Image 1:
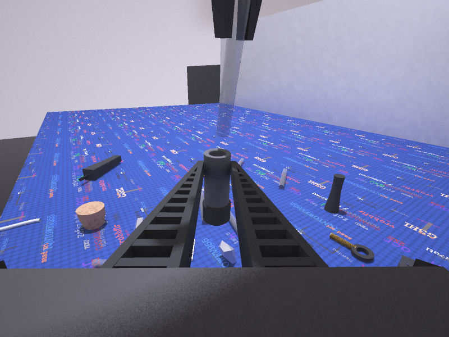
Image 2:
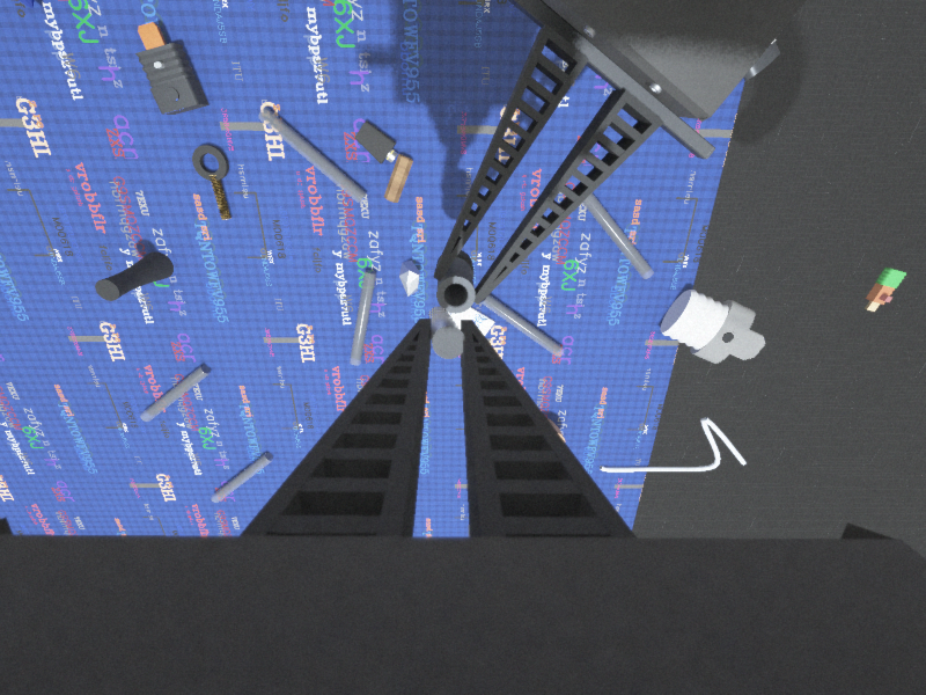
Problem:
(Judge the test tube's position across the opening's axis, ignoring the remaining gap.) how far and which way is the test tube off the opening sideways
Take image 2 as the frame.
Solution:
8.7 mm left
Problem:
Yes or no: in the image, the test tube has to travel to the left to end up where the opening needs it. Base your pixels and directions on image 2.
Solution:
No
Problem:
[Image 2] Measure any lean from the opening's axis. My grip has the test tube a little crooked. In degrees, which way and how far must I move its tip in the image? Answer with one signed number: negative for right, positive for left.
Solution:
-3°
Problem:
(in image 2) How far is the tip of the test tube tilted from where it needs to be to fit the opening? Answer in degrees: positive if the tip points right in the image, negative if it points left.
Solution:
-3°
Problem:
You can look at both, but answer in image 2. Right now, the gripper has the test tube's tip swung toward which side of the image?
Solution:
Left
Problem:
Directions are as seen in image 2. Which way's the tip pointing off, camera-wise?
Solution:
Away from the camera.
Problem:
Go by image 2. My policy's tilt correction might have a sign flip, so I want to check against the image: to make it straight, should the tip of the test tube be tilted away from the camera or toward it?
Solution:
The tip should be tilted toward the camera.
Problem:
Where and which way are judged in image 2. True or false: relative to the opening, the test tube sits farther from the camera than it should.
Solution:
True
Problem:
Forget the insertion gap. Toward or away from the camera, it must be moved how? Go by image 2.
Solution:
Toward the camera
